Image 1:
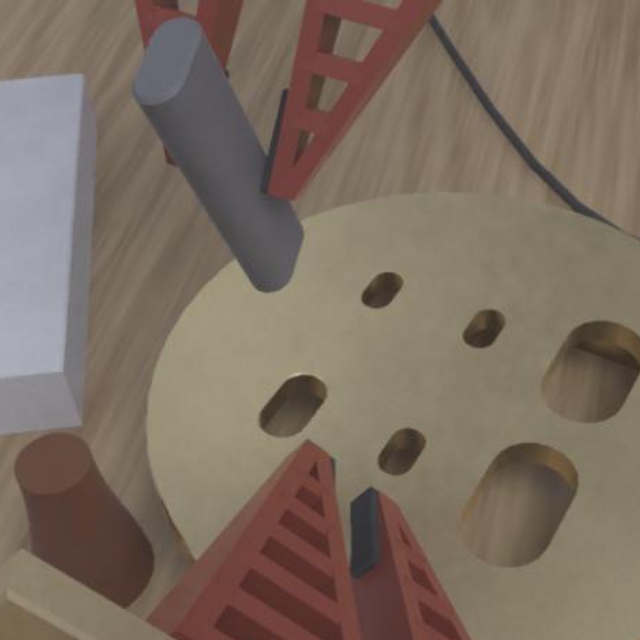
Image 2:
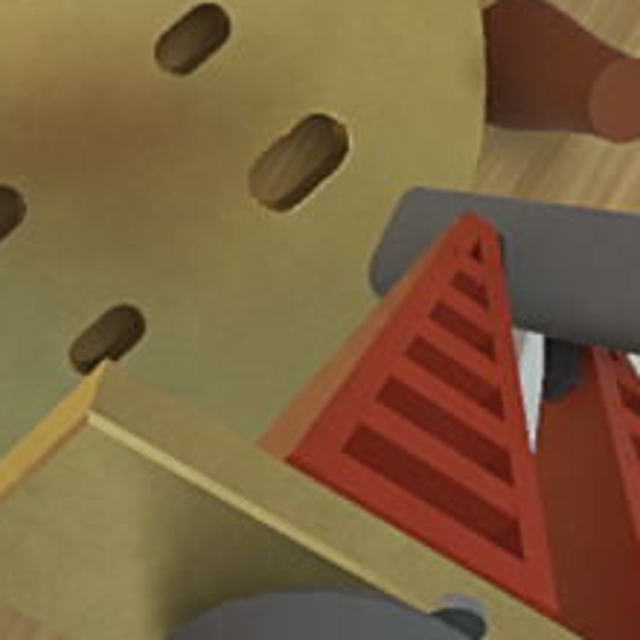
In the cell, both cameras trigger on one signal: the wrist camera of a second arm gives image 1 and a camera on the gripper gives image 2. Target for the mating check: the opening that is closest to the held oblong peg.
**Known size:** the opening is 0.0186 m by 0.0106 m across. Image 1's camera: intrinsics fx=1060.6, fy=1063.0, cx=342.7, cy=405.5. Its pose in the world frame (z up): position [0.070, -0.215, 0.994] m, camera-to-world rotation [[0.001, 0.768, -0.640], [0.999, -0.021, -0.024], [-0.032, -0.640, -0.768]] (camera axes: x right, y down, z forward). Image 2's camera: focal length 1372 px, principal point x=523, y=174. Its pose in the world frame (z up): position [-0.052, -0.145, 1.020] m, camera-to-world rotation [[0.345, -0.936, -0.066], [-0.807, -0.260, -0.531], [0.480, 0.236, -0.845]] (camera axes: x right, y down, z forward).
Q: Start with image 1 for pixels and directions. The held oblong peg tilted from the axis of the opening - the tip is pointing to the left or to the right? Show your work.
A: Tip at x=278, y=257
50 mm back along its center line: x=171, y=67
If it were straight, that would be at x=252, y=8
The difference has a component of 85.9 px to the left
At about 6.77 px/mm, that's 85.9 / 6.77 = 12.7 mm
Its tail end leans asin(12.7 / 50) = 15° that way, so its tip points to the right
So: Right
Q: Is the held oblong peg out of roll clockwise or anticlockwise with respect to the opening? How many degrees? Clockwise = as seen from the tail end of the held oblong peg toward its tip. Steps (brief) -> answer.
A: Across its tip, its midline runs from x=261, y=256 to x=295, y=258
Matched to the opening, that would run from x=263, y=252 to x=294, y=262
So it's rolled about 14° anticlockwise
So: Anticlockwise, 14°
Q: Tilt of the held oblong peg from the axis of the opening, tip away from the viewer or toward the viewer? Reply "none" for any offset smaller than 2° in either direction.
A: Away
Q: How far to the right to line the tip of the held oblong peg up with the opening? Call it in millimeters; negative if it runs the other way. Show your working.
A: Tip at x=278, y=257, opening at x=293, y=404
Gap along the axis ≈ 41.1 mm
Pushed straight in, it lands at x=293, y=399
Its miss has a component of 0.8 px to the right
Scale that way ≈ 4.63 px/mm
Offset = 0.8 / 4.63 = 0.2 mm
So: -0.2
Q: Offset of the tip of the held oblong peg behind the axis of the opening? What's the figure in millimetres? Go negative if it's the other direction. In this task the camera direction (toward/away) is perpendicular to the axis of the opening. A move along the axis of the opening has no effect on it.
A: 1.3
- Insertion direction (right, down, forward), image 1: [0.03, 0.64, 0.77]
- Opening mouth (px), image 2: x=300, y=163
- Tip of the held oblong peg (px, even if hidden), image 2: x=402, y=243
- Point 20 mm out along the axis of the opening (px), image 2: x=347, y=194
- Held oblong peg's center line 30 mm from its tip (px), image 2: x=567, y=271
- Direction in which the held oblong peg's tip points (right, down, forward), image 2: [-0.72, -0.08, 0.69]
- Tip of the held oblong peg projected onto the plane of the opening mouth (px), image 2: x=297, y=171
